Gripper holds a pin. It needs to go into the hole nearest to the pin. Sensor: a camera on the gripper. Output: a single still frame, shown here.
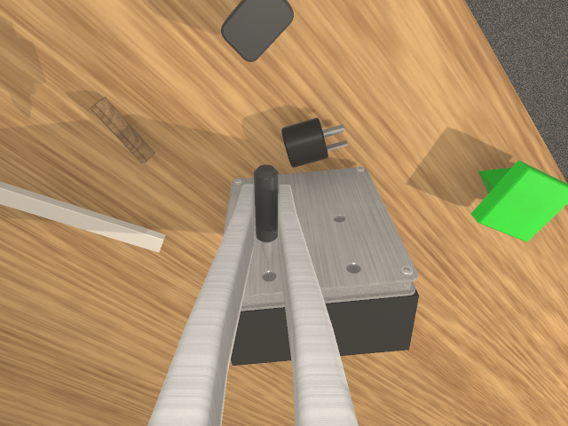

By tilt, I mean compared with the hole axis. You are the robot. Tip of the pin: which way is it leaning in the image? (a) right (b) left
b

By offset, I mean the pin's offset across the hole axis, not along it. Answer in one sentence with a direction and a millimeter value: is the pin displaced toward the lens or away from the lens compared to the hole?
It is displaced 1.2 mm away from the lens.

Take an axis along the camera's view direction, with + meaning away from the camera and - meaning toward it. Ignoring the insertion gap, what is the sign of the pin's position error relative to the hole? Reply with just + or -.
+

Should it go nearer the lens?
Yes
